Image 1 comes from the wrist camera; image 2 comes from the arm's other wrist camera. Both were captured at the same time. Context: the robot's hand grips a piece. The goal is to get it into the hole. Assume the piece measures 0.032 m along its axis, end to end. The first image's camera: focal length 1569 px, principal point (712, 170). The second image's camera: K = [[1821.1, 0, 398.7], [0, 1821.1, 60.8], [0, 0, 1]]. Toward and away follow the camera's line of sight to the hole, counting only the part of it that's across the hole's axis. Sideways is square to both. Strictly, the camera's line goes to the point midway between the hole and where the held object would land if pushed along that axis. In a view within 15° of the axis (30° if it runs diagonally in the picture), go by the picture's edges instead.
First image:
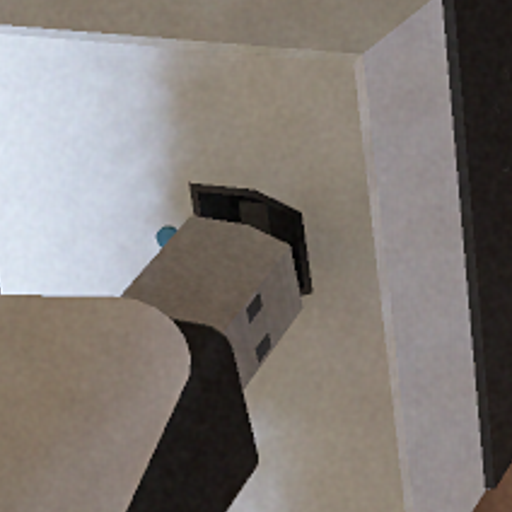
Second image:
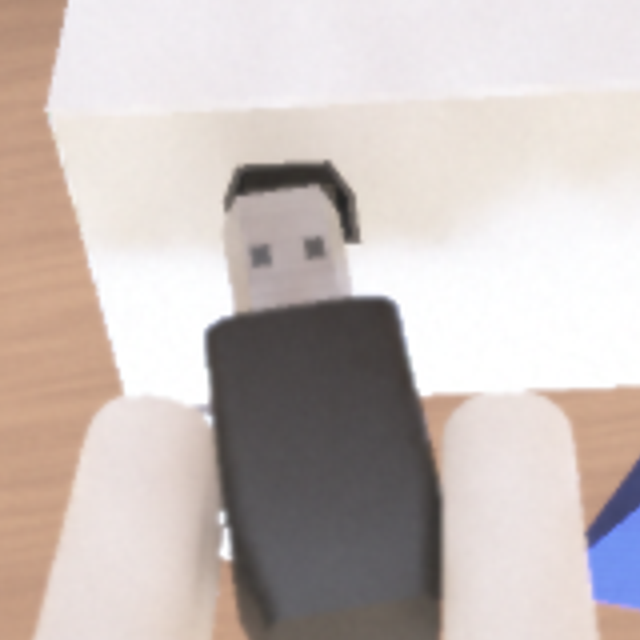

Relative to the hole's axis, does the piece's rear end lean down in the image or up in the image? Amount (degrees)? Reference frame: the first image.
down, 6.6°
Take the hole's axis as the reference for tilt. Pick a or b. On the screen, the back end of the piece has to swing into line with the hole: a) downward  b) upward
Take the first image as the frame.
b
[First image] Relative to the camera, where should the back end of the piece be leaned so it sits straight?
Toward the camera
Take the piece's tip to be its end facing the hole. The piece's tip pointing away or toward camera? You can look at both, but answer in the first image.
toward
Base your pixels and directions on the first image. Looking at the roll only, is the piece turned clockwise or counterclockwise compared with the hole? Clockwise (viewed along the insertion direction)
clockwise
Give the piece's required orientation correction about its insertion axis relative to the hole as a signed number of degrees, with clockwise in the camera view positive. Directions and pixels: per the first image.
-3.1°
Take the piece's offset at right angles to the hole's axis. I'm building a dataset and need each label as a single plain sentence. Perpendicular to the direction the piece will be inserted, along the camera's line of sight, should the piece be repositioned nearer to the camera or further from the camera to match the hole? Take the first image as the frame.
It should be repositioned further from the camera.
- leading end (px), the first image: (250, 266)
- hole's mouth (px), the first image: (252, 247)
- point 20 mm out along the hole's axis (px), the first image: (89, 395)
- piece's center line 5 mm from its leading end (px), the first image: (214, 312)
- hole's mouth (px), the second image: (290, 205)
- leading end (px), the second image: (279, 224)
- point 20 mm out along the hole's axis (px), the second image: (276, 440)
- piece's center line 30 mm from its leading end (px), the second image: (348, 613)
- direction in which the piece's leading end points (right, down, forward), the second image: [-0.18, -0.67, 0.72]
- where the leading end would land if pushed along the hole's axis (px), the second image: (282, 188)
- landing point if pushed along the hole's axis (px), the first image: (274, 245)
